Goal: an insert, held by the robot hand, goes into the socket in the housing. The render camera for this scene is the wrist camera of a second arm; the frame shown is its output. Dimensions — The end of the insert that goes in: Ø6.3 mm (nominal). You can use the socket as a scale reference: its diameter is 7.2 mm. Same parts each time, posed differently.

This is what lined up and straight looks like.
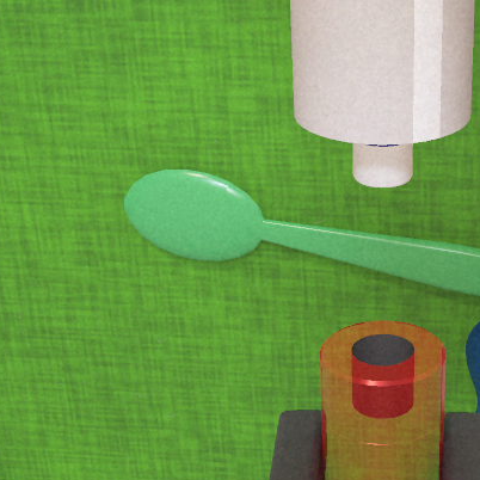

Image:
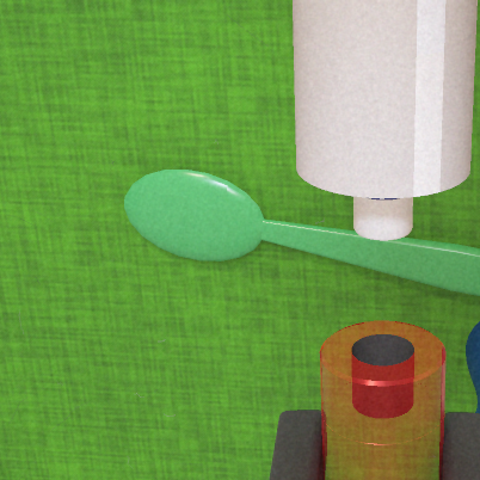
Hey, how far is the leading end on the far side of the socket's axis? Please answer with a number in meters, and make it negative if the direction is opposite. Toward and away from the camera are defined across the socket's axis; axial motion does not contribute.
-0.0013
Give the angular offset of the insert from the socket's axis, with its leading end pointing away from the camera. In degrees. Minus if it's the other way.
-2
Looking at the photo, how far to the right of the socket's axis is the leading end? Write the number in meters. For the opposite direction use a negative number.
0.0000

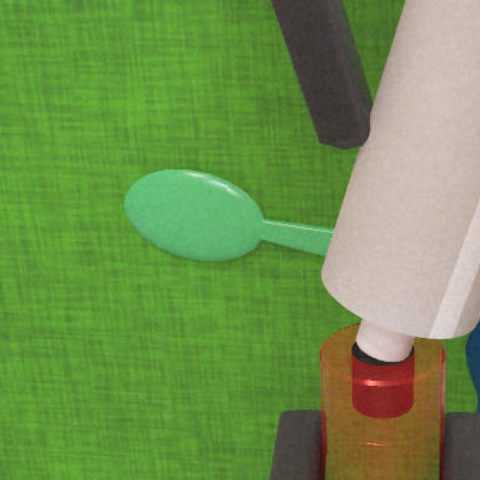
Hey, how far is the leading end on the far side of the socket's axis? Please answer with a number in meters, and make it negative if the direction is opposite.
-0.0012
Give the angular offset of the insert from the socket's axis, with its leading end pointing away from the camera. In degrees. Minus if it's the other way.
-1
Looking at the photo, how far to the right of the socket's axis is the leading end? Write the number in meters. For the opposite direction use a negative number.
-0.0001

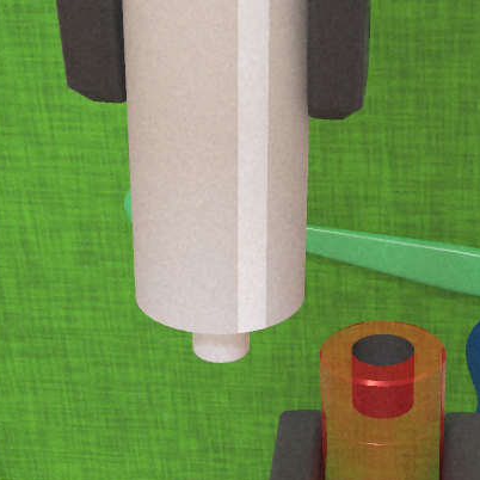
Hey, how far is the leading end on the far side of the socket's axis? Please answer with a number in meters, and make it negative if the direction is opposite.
-0.0007
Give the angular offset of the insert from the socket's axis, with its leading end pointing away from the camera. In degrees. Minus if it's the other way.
0
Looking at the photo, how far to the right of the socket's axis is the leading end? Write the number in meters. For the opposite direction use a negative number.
-0.0183
